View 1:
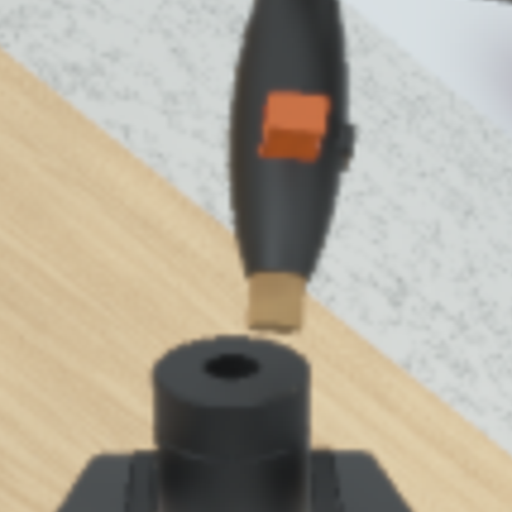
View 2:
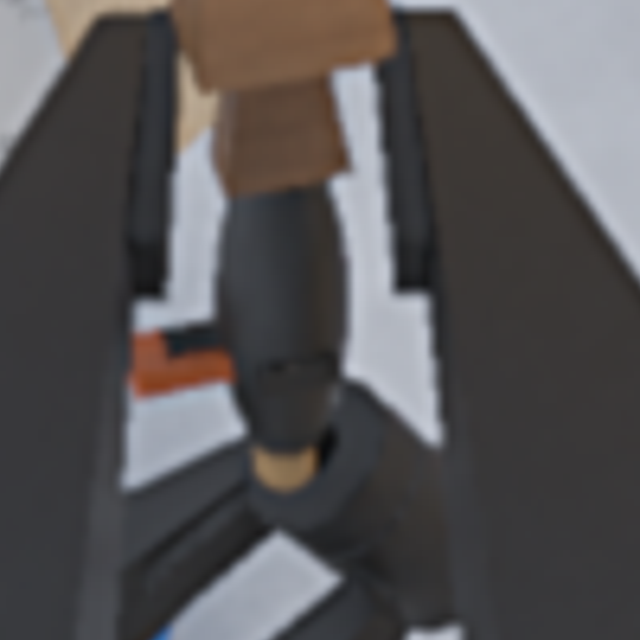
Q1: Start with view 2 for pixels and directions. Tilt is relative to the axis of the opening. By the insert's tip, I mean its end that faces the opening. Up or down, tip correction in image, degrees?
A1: Up 29°

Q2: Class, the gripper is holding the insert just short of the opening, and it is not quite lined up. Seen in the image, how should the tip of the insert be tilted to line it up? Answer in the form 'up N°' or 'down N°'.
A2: up 29°

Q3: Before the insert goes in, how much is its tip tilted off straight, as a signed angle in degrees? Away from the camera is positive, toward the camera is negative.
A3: +20°

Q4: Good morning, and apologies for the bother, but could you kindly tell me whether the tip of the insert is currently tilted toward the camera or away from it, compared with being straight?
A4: Away

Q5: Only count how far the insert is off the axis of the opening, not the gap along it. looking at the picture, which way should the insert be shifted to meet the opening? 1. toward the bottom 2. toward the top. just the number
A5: 2

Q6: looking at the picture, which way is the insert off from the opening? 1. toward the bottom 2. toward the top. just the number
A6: 1

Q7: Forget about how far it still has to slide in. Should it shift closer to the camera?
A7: No

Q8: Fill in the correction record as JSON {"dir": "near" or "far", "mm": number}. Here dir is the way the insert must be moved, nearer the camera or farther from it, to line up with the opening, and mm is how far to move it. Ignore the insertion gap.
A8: {"dir": "far", "mm": 3.4}

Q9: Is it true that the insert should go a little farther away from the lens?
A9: Yes
